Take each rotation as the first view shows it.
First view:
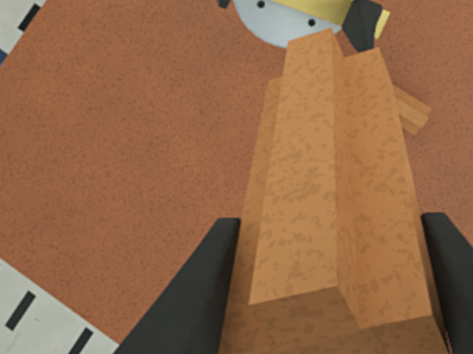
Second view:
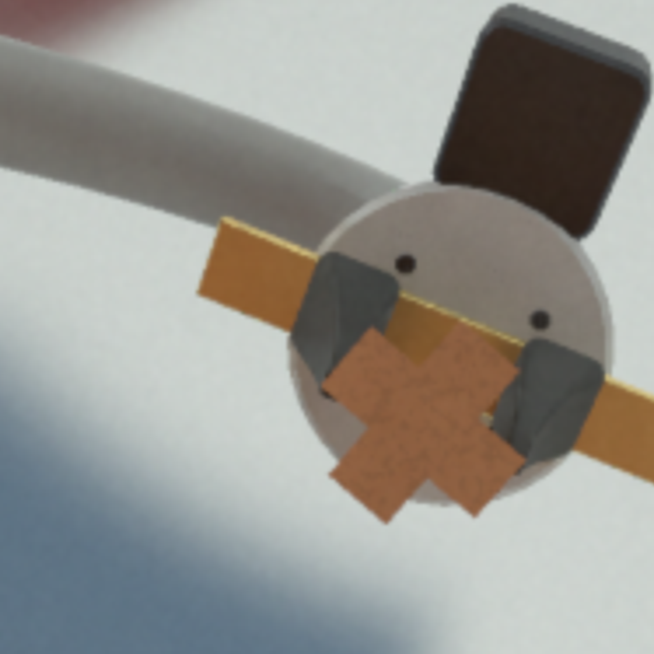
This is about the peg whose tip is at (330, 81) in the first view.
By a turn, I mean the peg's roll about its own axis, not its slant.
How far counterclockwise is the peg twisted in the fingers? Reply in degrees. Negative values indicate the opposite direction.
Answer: 18.3
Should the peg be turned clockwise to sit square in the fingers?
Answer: Yes
